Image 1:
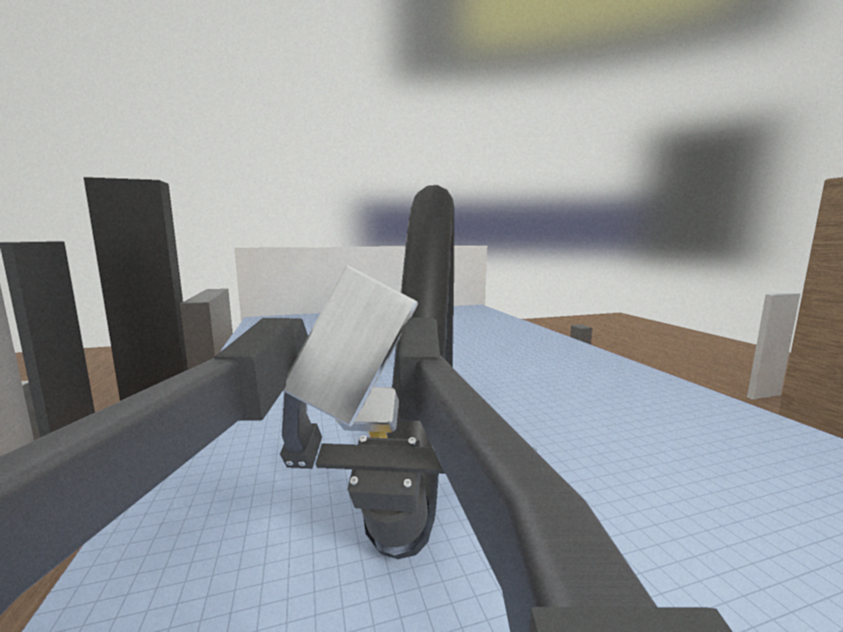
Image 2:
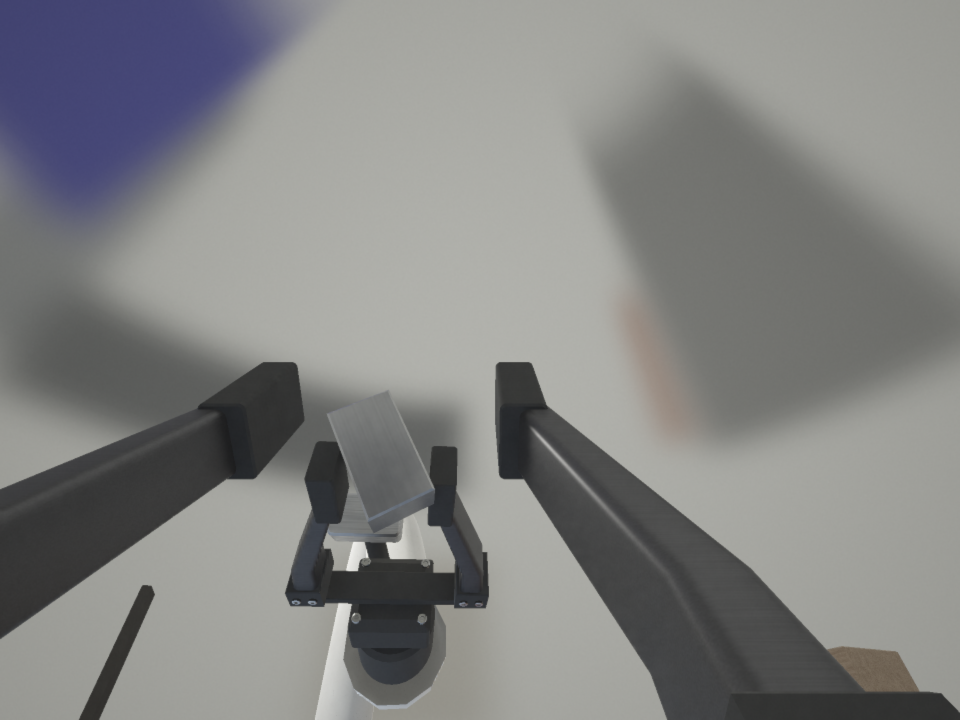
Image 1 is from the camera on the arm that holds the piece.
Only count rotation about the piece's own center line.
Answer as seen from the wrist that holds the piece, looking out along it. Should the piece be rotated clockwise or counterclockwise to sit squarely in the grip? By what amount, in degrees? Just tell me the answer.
28 degrees counterclockwise

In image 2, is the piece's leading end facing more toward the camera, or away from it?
toward

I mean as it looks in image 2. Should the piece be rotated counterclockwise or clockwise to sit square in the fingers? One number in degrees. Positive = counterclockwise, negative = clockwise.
-28
